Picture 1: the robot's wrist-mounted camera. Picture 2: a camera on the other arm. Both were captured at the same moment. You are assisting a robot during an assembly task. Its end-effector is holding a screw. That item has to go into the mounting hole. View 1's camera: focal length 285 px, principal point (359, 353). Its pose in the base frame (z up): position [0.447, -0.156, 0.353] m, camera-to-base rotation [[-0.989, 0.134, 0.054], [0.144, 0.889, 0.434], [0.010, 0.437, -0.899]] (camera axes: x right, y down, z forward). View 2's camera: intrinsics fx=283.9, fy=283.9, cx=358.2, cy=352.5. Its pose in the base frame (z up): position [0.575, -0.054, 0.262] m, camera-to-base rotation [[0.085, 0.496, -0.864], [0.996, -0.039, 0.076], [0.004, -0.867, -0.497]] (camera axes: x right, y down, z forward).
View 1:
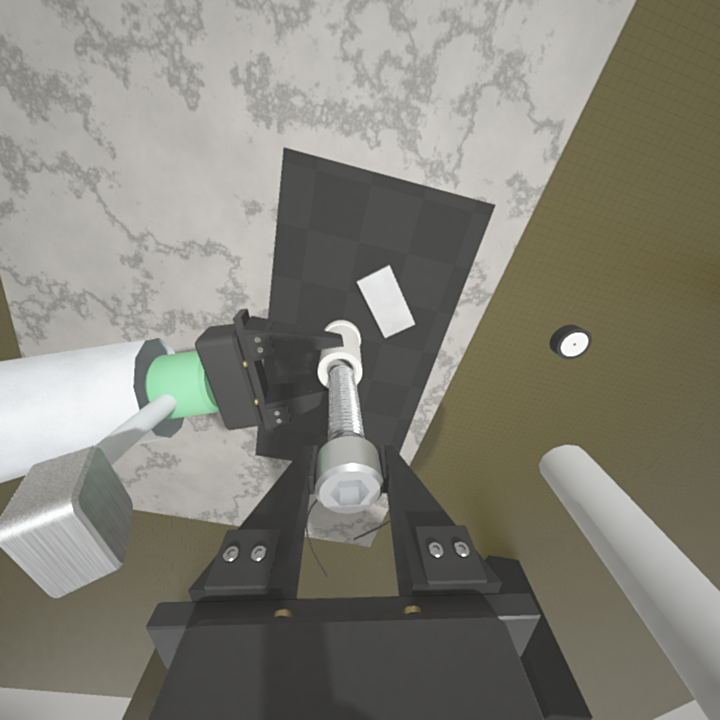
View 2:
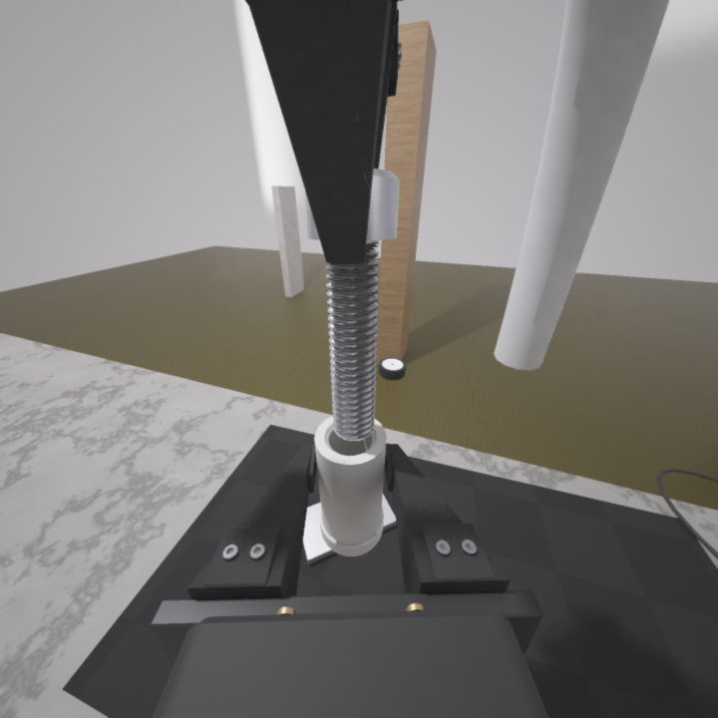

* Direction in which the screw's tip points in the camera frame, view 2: [0.00, 0.90, 0.43]
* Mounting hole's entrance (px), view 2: (350, 435)

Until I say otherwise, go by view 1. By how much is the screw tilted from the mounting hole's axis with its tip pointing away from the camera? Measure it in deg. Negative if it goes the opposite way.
1
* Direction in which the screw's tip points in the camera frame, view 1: [-0.09, -0.43, 0.90]
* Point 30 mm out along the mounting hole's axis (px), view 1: (339, 393)
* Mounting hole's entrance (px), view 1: (340, 372)
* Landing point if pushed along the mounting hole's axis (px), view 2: (354, 433)
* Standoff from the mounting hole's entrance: 0.0036 m
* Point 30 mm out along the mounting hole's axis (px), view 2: (349, 383)
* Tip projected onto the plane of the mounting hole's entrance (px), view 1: (342, 374)

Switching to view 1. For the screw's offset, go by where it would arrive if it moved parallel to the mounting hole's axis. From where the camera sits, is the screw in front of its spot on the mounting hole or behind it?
behind

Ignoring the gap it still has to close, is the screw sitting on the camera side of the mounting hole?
No
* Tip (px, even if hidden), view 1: (342, 376)
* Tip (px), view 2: (354, 427)

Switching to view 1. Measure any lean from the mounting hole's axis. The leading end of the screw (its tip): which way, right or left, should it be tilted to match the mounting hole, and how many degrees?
Right, 3°

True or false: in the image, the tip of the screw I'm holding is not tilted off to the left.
False
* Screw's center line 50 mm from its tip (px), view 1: (344, 417)

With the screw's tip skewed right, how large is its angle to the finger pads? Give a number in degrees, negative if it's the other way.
-3
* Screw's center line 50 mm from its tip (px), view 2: (353, 329)

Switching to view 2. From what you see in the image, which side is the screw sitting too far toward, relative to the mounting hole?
The right

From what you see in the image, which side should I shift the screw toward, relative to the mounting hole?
The left
